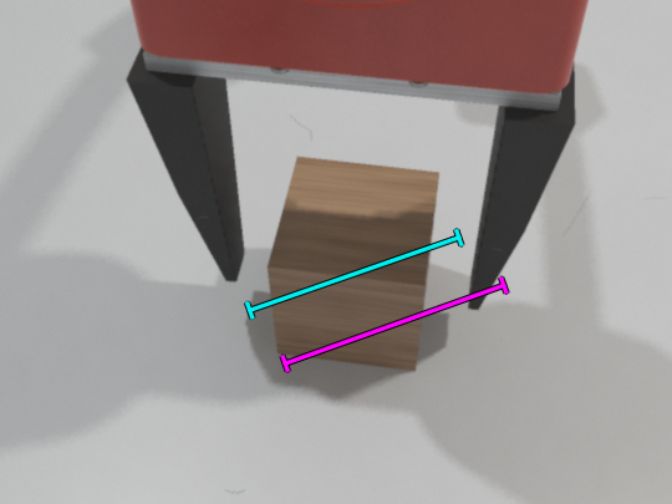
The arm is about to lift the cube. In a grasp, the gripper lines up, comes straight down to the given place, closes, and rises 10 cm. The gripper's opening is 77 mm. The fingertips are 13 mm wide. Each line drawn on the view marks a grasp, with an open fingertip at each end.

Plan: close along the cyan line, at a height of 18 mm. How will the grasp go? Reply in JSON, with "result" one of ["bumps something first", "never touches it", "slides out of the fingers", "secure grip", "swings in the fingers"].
{"result": "secure grip"}
